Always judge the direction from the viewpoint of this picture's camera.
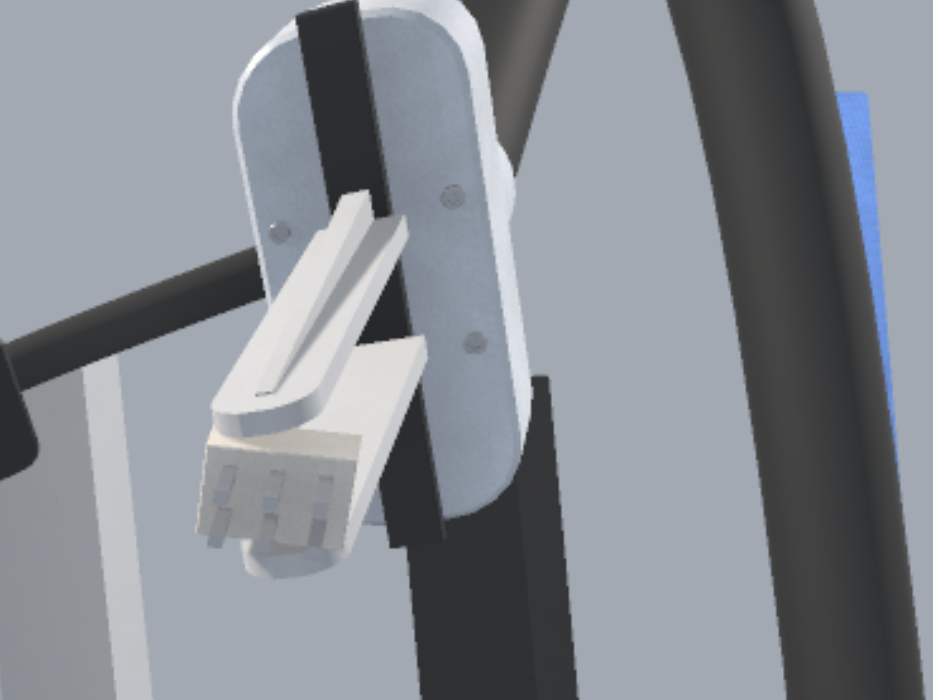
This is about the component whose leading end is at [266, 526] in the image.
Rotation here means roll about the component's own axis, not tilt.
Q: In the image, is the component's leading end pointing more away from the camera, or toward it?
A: Toward

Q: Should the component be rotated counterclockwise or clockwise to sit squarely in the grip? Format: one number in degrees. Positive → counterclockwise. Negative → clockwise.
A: +17

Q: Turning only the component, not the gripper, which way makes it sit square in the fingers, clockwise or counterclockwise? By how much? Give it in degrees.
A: 17 degrees counterclockwise
